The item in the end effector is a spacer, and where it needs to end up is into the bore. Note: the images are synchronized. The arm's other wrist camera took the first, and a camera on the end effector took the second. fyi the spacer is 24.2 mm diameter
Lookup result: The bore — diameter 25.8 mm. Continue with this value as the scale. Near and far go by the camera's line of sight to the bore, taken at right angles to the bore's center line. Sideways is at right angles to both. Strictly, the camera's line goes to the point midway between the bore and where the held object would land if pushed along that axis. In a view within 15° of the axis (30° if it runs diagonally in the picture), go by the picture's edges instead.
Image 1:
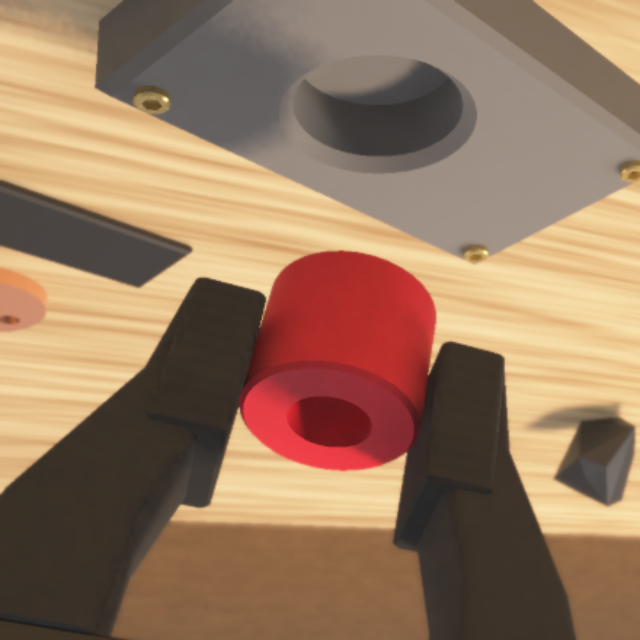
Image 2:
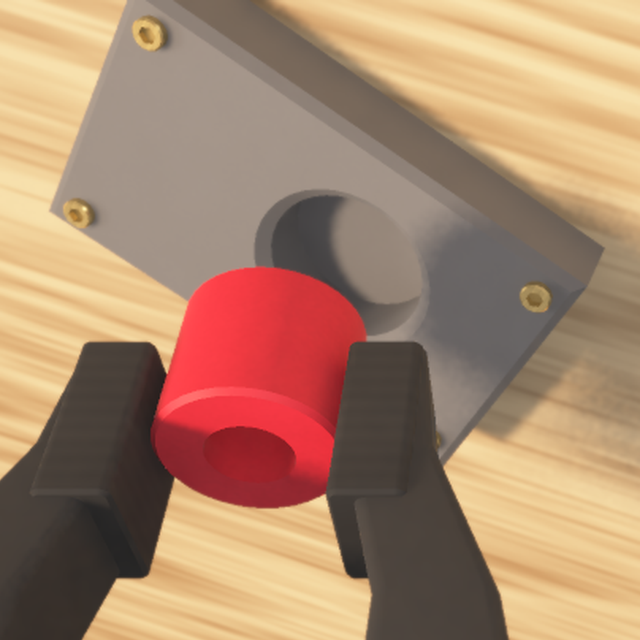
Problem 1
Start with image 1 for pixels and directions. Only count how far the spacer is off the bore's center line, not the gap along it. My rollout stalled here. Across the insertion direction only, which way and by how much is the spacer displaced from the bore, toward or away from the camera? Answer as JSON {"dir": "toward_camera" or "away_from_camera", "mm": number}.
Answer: {"dir": "away_from_camera", "mm": 7.1}
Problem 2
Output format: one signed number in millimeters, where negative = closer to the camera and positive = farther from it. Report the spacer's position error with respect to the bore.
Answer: 7.1
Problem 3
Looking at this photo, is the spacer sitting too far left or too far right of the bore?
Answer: It's sitting too far left.
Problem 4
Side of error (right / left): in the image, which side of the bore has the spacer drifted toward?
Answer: Left
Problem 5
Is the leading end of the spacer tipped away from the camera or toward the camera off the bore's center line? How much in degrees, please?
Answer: away, 16°
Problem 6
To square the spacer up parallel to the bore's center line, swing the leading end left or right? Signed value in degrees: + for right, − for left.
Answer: -11
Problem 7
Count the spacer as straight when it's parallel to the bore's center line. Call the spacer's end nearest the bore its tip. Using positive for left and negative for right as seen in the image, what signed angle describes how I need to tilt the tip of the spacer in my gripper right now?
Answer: 11°
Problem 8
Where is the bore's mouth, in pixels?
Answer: [380, 119]
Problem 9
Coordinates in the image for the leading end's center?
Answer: [354, 309]
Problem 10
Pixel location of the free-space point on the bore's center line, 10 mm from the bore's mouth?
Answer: [383, 173]
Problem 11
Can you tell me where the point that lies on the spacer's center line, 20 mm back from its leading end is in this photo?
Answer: [331, 416]
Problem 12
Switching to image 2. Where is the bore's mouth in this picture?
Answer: [341, 274]
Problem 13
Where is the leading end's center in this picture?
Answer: [276, 332]
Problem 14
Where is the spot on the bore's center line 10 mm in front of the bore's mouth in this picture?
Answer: [315, 306]
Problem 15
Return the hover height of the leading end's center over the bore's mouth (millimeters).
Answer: 29.2 mm
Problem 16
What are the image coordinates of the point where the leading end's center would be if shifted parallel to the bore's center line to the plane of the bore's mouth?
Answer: [358, 232]
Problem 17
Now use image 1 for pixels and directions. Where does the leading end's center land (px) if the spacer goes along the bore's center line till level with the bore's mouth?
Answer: [346, 146]
